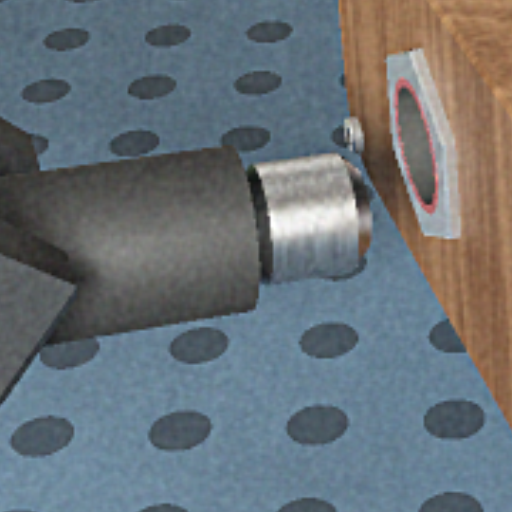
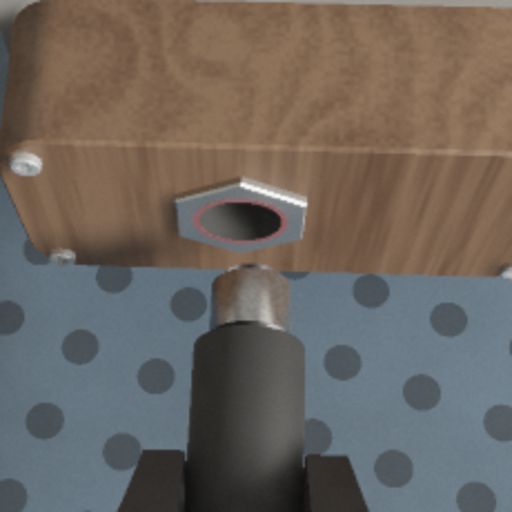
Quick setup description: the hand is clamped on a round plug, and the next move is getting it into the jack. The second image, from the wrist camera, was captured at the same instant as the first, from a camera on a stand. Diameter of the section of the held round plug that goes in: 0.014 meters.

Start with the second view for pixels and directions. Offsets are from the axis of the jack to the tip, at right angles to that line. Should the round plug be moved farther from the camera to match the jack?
No
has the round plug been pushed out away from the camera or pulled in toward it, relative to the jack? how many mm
pushed out away from the camera, 5.3 mm
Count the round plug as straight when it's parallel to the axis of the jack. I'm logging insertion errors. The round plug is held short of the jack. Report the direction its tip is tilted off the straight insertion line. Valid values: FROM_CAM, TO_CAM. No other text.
FROM_CAM
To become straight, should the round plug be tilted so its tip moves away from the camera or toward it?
It should be tilted so its tip moves toward the camera.
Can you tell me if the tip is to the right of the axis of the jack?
Yes
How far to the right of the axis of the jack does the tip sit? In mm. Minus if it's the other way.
+2.3
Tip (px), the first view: (359, 209)
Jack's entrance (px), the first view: (415, 145)
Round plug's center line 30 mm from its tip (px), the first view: (97, 249)
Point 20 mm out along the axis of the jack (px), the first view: (248, 184)
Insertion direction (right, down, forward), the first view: [0.93, -0.19, 0.33]
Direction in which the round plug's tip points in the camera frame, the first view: [0.93, -0.10, 0.36]
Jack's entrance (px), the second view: (240, 222)
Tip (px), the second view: (252, 277)
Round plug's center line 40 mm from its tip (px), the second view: (243, 498)
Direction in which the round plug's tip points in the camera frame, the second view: [0.04, -0.92, 0.38]
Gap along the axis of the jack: 7.9 mm
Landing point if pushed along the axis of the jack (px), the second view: (253, 236)
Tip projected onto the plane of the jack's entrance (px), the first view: (424, 194)
